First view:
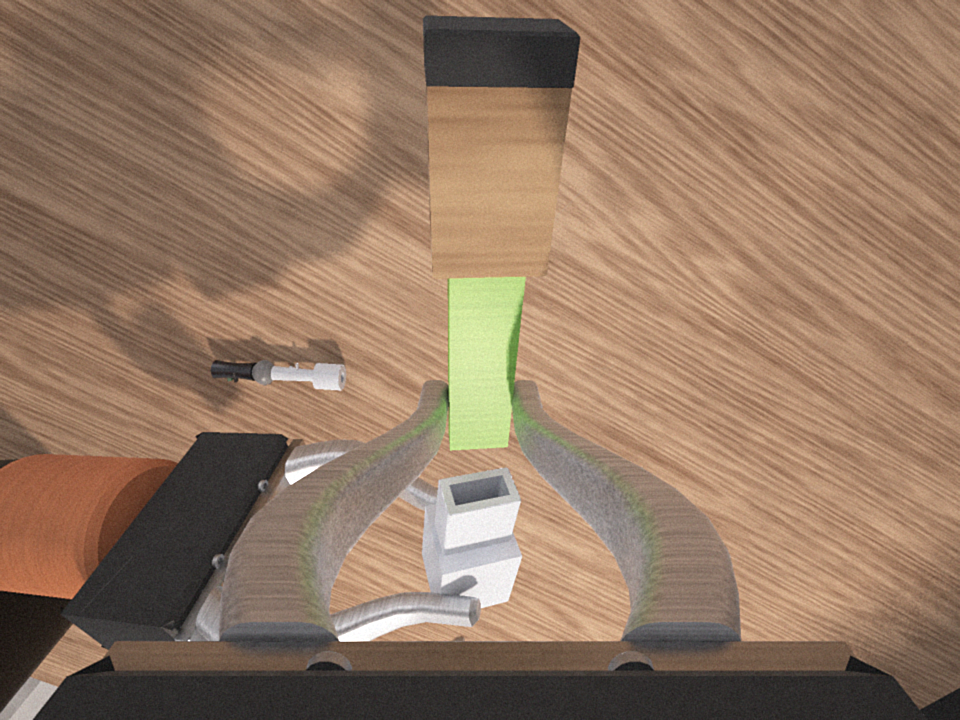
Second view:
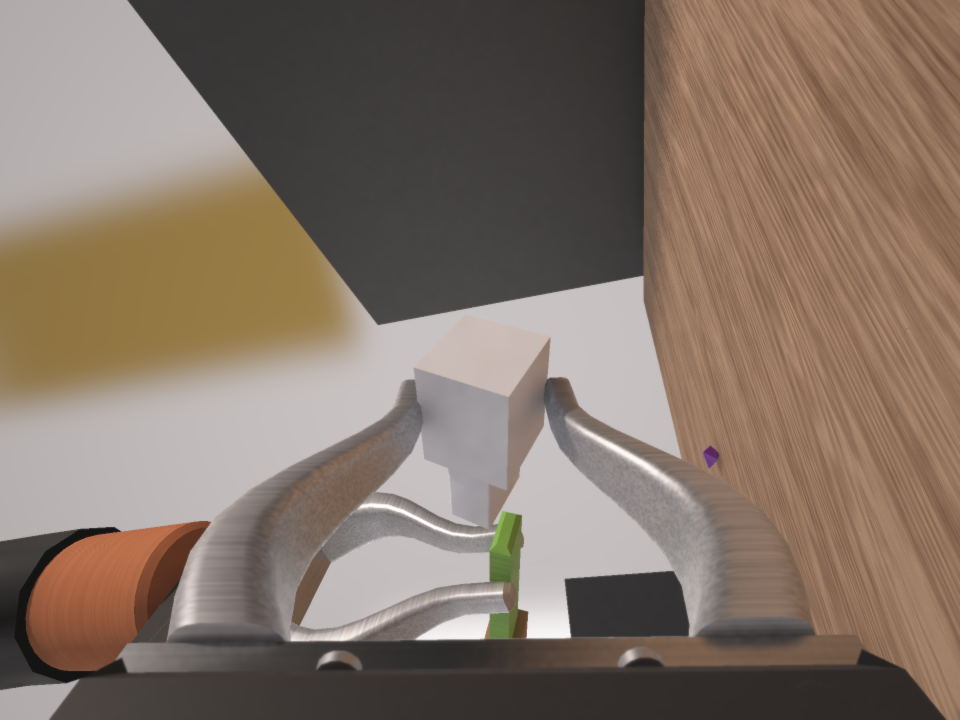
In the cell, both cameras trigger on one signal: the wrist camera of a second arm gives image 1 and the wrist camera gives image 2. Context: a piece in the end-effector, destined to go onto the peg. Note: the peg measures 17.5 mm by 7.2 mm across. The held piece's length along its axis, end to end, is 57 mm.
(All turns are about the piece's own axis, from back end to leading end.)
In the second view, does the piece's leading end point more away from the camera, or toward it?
Away
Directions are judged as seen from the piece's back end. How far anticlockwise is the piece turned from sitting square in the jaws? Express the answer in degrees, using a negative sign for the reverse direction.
-27
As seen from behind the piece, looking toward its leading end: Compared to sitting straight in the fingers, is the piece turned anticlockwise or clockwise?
Clockwise
